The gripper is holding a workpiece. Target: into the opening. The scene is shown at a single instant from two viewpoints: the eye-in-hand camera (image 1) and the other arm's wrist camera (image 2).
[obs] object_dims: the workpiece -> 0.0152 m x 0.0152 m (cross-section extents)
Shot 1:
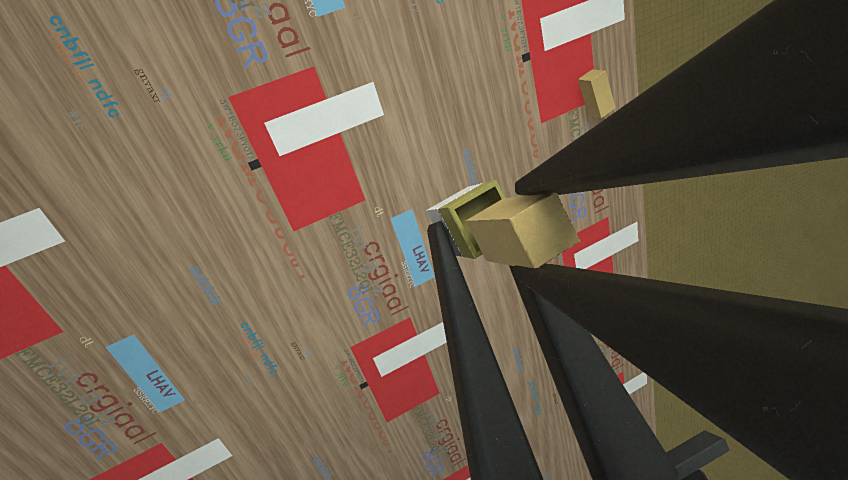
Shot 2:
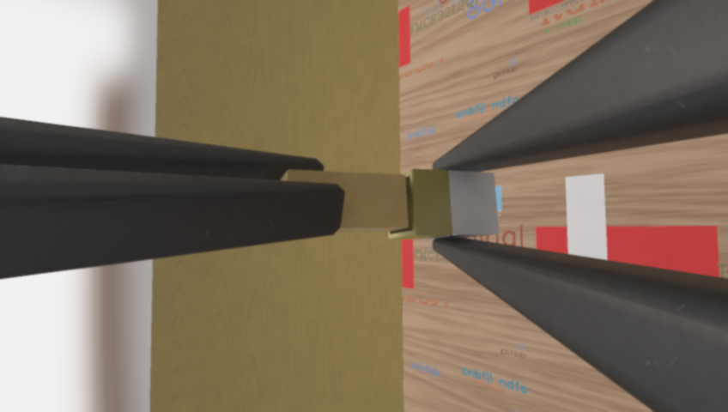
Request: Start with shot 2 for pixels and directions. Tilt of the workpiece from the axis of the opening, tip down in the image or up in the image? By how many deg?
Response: 0.0°

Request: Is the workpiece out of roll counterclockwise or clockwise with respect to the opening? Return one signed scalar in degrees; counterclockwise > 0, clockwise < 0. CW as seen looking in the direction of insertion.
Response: +0.2

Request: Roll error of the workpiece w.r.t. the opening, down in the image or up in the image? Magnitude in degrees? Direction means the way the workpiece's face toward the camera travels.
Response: 0.2° up

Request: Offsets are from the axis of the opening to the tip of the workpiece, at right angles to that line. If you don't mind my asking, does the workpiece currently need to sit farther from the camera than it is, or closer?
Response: farther

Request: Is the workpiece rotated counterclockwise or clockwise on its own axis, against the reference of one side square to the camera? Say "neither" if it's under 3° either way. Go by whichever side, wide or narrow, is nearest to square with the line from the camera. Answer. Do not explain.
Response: Counterclockwise

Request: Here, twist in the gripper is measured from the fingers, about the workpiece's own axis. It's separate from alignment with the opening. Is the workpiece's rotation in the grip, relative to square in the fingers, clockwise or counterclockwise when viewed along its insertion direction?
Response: Counterclockwise

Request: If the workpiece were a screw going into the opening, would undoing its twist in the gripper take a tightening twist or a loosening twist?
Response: It would take a tightening twist of 29.9 degrees.
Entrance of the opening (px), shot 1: (486, 219)
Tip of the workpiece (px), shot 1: (494, 229)
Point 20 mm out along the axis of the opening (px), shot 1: (511, 218)
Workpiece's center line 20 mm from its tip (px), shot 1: (521, 230)
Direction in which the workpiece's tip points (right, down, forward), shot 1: [-0.25, -0.03, 0.97]
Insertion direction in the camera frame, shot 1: [-0.25, -0.03, 0.97]
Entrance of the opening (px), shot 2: (399, 206)
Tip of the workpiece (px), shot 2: (396, 204)
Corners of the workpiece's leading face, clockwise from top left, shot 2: (385, 184), (406, 174), (409, 227), (387, 231)
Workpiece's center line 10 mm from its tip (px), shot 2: (365, 204)
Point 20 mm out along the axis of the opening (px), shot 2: (338, 205)
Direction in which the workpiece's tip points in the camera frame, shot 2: [0.94, 0.01, 0.35]
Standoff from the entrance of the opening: 3 mm
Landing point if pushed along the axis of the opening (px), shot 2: (405, 204)
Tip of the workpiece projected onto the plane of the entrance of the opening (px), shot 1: (491, 229)
